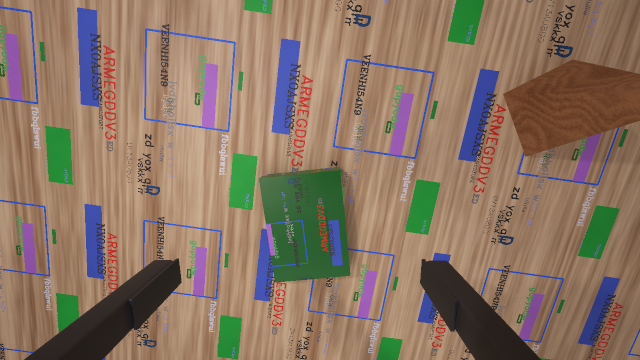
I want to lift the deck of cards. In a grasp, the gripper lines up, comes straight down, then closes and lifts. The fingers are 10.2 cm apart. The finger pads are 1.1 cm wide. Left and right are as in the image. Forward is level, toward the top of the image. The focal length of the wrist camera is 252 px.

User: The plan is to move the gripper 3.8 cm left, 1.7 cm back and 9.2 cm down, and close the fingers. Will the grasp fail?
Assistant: Yes
